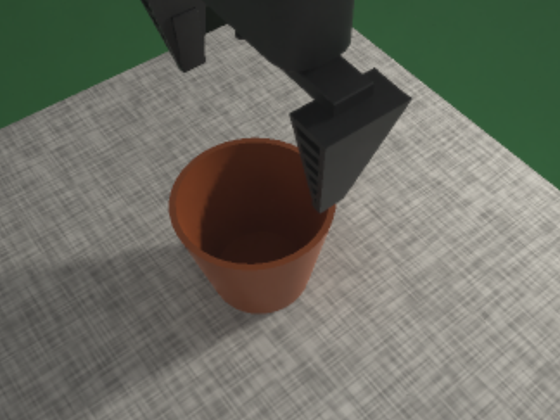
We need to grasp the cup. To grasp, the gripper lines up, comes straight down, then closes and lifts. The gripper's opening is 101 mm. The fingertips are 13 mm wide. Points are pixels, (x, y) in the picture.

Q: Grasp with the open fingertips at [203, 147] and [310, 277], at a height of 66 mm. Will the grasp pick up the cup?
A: Yes.
